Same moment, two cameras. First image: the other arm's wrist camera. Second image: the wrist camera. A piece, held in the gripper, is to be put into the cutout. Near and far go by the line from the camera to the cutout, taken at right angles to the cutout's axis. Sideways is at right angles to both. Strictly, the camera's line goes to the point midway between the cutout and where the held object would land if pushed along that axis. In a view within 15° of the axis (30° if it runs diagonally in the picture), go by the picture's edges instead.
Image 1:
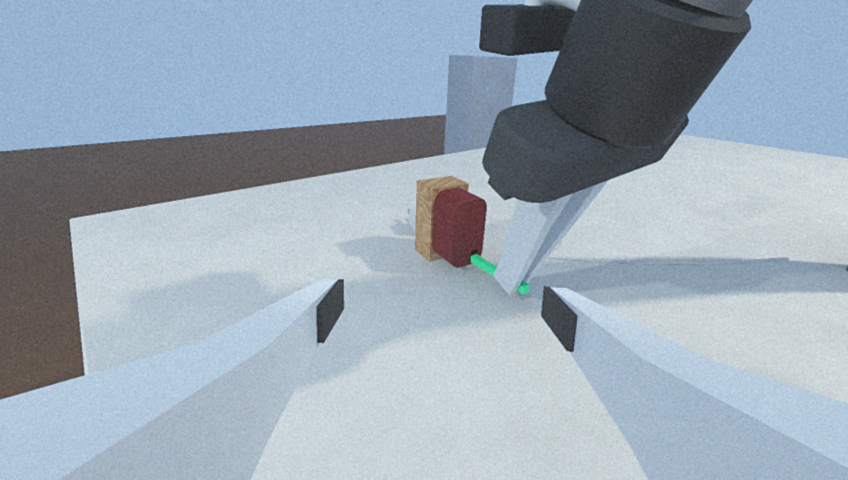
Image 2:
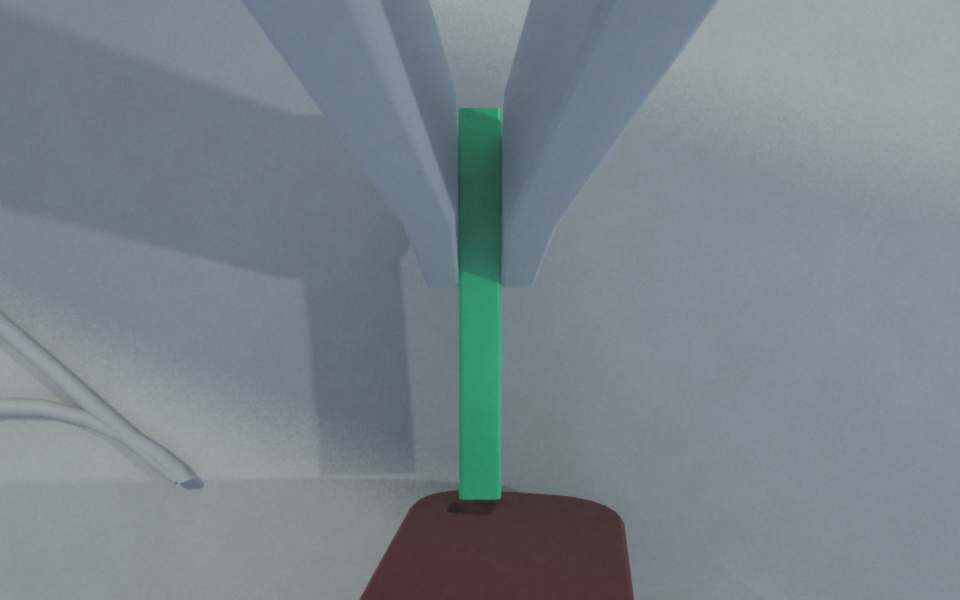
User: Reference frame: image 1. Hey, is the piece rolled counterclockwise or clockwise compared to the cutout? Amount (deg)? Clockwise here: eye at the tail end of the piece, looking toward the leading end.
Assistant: 6 degrees counterclockwise

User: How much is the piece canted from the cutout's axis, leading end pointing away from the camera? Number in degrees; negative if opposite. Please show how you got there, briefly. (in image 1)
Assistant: If it were straight, the piece would be seen about 47° from end-on
It's seen about 47° from end-on
Its tail end leans 47 - 47 = 0°
Answer: 0

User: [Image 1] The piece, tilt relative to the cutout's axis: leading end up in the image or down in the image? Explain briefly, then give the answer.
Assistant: Leading end at (473, 258)
50 mm back along its center line: (513, 281)
If it were straight, that would be at (511, 284)
The difference has a component of 3.5 px up in the image
At about 1.24 px/mm, that's 3.5 / 1.24 = 2.8 mm
Its tail end leans asin(2.8 / 50) = 3° that way, so its leading end points down in the image
Answer: Down
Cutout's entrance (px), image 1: (474, 253)
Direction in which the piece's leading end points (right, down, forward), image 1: [-0.55, -0.33, 0.77]
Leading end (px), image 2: (479, 492)
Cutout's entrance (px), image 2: (470, 506)
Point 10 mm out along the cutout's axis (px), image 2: (473, 448)
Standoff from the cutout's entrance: 1.5 mm
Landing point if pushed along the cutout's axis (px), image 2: (479, 500)
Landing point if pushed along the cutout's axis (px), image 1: (472, 257)

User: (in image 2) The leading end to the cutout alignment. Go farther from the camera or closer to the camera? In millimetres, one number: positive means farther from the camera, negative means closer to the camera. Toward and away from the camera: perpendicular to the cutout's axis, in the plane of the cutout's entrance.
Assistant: -3.5

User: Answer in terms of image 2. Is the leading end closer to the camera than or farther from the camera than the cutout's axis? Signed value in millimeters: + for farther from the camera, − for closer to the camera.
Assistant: 3.5
